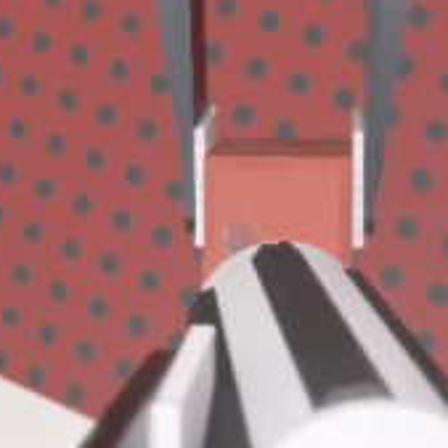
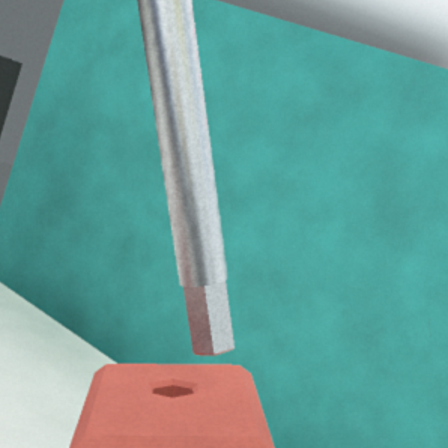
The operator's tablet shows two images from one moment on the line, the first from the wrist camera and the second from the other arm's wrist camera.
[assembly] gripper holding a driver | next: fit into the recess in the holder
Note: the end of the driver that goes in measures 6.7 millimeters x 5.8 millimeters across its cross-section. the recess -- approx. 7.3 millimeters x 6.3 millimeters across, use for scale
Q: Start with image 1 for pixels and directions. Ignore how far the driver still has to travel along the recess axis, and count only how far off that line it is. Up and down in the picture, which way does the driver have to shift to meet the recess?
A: Down
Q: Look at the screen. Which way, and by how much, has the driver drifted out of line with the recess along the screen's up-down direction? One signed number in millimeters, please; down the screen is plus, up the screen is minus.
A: -9 mm
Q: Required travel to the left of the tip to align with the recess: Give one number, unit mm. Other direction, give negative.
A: -6
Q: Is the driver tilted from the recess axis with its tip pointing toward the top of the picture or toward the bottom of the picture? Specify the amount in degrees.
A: down, 1.3°
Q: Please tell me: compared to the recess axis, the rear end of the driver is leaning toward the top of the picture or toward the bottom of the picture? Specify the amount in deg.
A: up, 1.3°
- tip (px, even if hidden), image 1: (240, 234)
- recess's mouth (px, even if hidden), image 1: (276, 275)
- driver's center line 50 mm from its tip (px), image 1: (265, 292)
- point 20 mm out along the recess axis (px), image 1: (268, 301)
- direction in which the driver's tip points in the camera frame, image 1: [-0.17, -0.07, 0.98]
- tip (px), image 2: (213, 349)
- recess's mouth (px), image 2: (172, 388)
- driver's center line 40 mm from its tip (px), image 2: (171, 50)
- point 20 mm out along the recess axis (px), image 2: (174, 261)
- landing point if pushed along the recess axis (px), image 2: (212, 409)
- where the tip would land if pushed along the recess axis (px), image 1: (245, 224)
